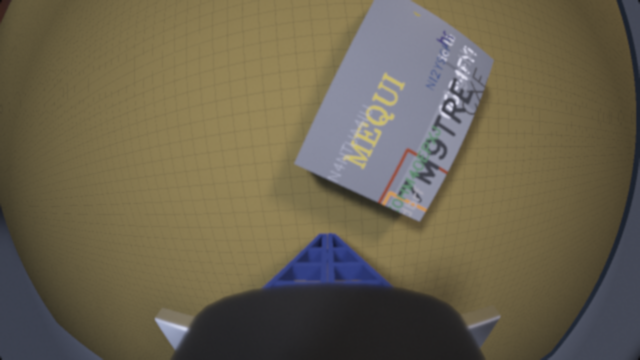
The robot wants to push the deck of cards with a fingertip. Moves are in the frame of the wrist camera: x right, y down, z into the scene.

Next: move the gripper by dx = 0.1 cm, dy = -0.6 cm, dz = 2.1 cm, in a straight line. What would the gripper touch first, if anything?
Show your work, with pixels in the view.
Path of the gripper's tip: [327, 238] to [327, 220]
Height above the table: 0.7 cm to -1.5 cm
After 0.7 cm, a finger hits the table at [331, 227].
Answer: The table

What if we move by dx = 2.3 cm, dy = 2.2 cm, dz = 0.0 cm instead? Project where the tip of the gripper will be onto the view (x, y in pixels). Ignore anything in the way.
[366, 275]
